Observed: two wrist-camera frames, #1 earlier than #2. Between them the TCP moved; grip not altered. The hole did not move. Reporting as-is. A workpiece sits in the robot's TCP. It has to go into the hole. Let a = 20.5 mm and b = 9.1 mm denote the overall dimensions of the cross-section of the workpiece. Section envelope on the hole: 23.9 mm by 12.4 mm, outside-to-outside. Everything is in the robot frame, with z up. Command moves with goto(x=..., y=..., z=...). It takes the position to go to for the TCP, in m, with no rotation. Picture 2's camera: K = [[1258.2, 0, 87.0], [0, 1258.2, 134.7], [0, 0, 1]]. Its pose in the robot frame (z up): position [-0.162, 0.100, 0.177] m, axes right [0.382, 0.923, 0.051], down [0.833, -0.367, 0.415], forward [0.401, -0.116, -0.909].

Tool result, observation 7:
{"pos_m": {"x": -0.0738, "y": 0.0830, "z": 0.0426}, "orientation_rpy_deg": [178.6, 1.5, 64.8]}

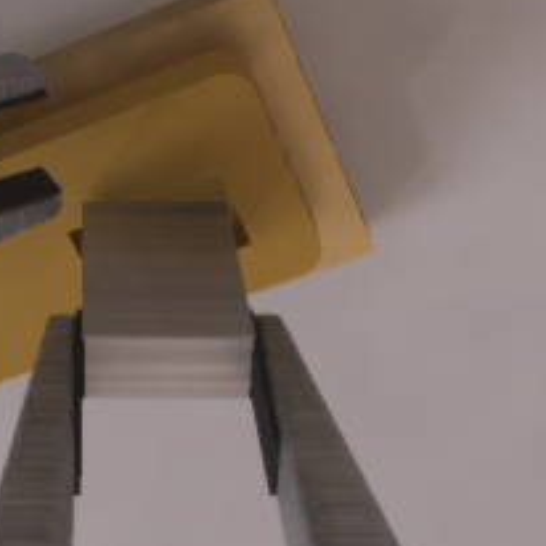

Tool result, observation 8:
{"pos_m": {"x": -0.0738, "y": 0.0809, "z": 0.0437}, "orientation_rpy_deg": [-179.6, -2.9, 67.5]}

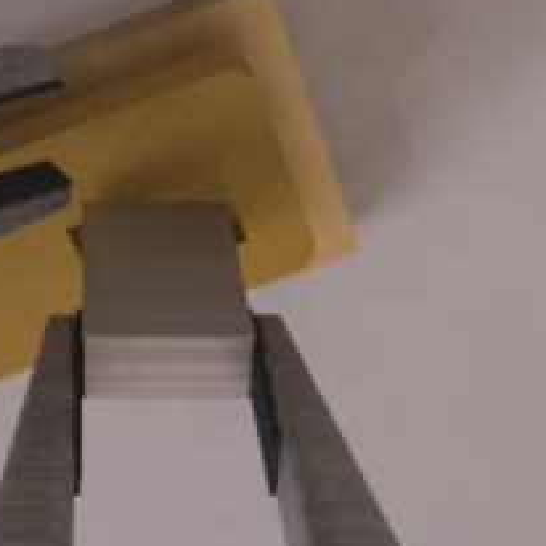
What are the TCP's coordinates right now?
{"x": -0.0738, "y": 0.0809, "z": 0.0437}
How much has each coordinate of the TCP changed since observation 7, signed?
{"x": 0.0000, "y": -0.0021, "z": 0.0011}
